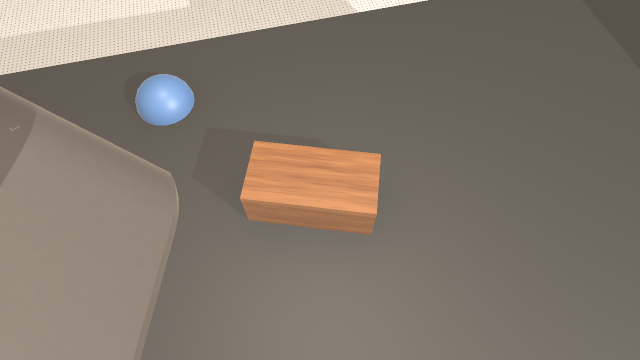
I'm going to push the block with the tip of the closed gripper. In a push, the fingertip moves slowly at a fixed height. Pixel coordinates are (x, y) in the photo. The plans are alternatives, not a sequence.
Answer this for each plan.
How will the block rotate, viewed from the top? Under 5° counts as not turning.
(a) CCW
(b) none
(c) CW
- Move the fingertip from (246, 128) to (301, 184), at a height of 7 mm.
a
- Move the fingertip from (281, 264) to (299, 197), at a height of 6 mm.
c
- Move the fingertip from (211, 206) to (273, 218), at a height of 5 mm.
a
